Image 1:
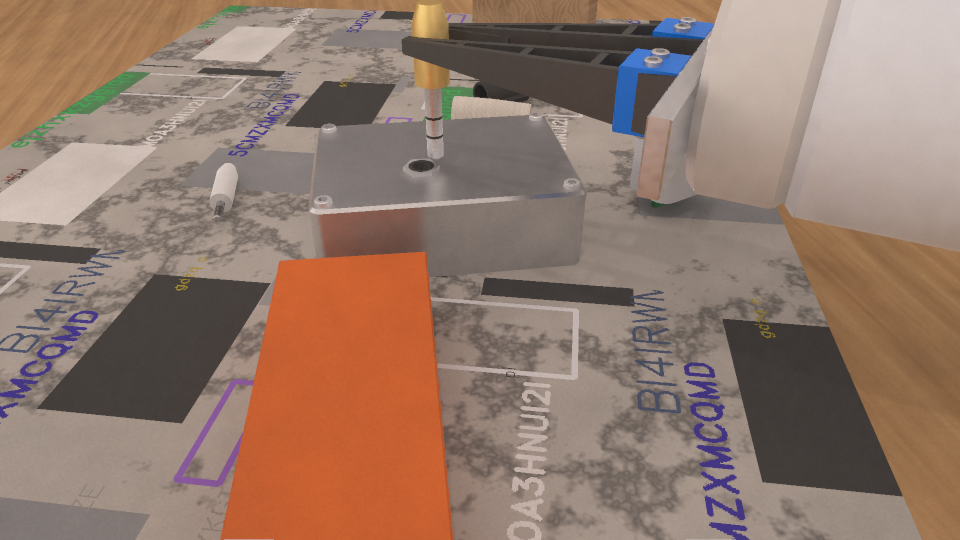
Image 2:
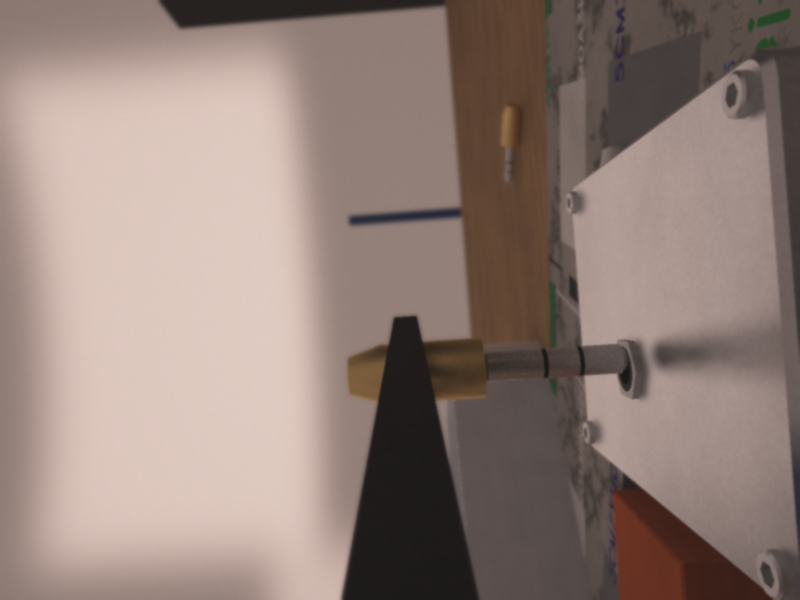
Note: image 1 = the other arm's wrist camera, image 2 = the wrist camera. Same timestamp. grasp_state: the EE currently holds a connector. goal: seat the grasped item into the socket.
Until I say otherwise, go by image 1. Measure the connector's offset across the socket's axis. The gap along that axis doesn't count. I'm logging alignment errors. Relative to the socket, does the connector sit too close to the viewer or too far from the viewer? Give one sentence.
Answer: It sits too far from the viewer.
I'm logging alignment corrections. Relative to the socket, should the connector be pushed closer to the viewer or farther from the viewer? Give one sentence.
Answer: It should be pushed closer to the viewer.
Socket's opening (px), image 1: [421, 165]
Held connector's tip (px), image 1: [435, 157]
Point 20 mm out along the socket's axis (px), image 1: [418, 117]
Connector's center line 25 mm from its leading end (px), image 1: [433, 95]
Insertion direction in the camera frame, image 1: [0.00, 0.82, 0.57]
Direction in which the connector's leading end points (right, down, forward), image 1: [0.00, 0.82, 0.57]
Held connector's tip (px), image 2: [623, 358]
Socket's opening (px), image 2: [624, 368]
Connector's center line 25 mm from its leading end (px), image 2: [506, 365]
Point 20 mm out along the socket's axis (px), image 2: [534, 374]
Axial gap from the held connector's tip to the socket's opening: 1.9 mm
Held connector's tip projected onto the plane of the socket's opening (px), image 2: [632, 357]
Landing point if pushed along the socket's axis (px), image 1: [435, 161]
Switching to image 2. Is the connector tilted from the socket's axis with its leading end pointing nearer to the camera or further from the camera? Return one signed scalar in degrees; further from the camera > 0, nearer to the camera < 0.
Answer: 0
